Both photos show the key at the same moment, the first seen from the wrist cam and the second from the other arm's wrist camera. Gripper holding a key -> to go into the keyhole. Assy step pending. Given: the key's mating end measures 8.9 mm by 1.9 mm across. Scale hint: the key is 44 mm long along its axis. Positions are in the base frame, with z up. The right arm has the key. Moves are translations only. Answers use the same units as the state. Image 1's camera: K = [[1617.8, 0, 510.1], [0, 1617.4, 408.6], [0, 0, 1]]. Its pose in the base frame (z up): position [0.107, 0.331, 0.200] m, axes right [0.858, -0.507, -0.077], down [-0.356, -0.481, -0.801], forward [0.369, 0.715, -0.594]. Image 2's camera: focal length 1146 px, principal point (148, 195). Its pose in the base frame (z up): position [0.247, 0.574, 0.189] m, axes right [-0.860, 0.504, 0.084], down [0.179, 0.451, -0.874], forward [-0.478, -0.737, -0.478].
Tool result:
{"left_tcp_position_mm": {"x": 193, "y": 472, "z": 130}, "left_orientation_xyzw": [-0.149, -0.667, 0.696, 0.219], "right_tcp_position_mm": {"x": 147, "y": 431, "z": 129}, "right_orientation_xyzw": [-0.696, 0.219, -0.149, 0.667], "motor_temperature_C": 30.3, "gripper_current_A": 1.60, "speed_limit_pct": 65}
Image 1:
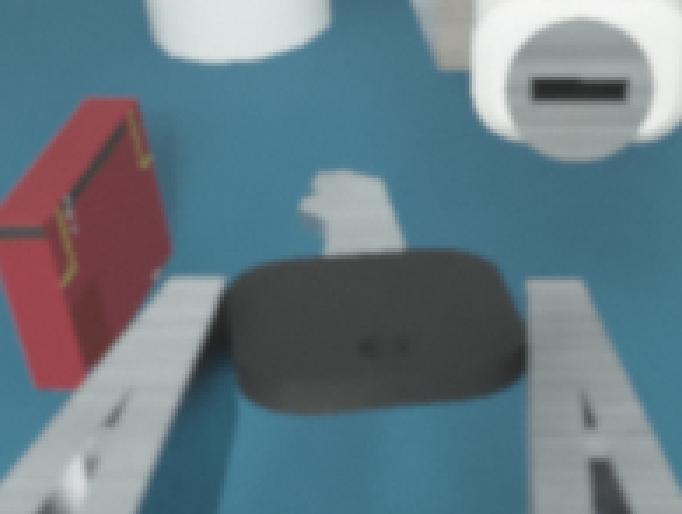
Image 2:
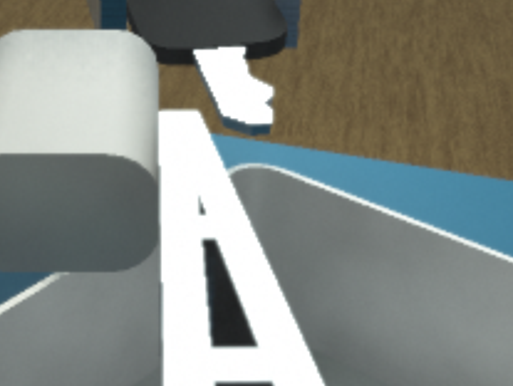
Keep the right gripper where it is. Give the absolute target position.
{"x": 147, "y": 431, "z": 129}
